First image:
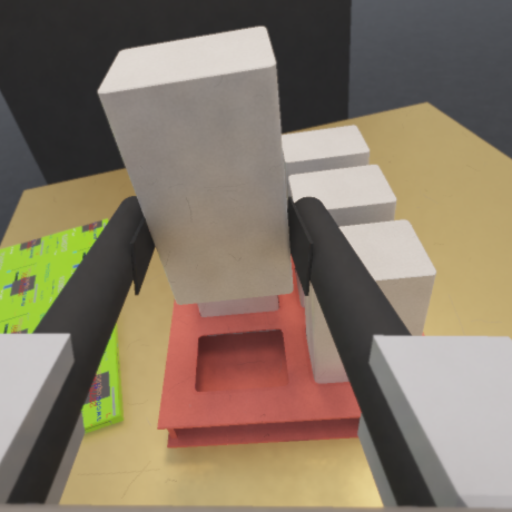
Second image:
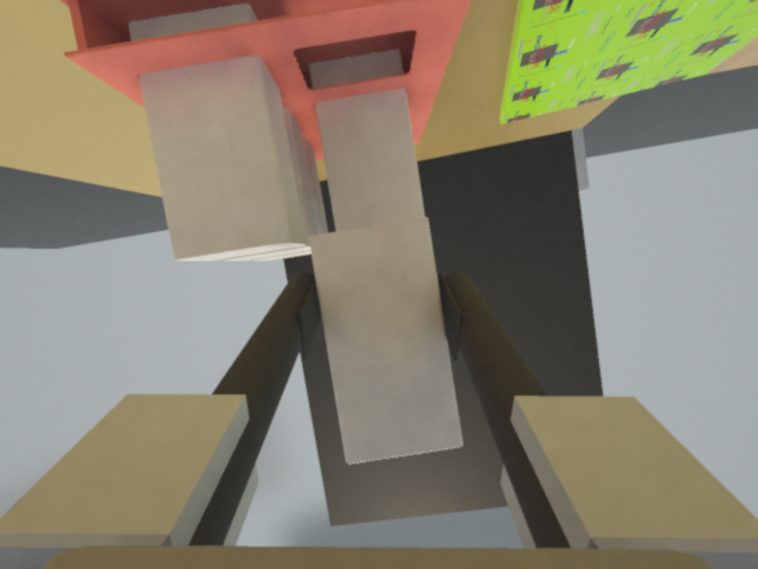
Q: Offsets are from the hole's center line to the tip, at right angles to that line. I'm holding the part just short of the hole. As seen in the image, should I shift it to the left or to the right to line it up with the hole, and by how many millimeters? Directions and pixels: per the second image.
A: To the right, 6 mm

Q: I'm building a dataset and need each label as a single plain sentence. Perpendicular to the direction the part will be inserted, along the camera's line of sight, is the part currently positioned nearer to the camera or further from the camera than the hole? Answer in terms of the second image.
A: It is positioned nearer to the camera.

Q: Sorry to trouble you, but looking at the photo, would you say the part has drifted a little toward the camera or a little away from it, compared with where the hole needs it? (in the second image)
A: toward

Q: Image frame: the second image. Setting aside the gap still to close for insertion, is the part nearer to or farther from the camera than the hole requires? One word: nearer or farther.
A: nearer

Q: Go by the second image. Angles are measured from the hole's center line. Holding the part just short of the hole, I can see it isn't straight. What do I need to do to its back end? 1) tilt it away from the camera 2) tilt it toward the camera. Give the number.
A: 1

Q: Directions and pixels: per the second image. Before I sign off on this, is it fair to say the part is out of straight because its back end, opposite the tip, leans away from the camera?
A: No

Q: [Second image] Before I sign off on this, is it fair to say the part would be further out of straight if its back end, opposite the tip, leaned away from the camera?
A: No
